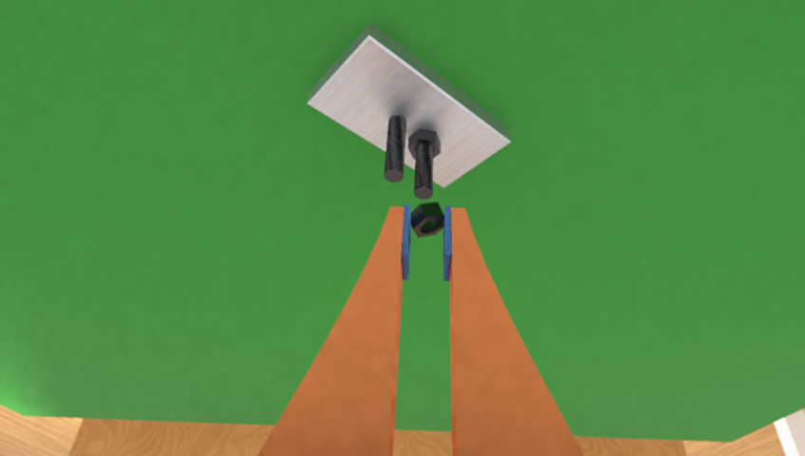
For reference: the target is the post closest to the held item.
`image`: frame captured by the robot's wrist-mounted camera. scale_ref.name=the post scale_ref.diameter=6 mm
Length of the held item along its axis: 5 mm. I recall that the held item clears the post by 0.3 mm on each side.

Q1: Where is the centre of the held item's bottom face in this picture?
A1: x=424, y=212
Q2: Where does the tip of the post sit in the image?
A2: x=423, y=194
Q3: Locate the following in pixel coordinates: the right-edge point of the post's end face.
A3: x=432, y=194
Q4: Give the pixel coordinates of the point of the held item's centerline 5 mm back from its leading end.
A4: x=430, y=226
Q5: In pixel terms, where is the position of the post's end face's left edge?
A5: x=413, y=193
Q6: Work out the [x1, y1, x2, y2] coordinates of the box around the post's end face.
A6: [413, 188, 432, 200]
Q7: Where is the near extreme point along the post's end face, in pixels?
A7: x=423, y=187
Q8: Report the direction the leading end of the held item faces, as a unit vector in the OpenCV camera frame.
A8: [-0.34, -0.79, 0.51]
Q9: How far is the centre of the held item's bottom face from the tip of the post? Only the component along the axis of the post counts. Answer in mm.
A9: 10.3 mm
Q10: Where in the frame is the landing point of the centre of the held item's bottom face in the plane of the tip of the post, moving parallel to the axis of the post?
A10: x=425, y=185
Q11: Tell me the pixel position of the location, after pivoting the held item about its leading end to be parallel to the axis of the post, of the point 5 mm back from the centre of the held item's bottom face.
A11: x=424, y=226
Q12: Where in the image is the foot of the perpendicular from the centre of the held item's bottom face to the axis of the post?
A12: x=422, y=221
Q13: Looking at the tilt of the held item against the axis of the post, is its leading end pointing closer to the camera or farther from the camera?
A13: closer
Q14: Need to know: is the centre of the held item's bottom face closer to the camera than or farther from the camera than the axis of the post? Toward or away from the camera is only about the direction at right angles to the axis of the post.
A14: closer
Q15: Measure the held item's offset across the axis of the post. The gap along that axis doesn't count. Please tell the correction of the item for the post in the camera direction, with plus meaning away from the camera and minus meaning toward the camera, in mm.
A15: +4.1 mm
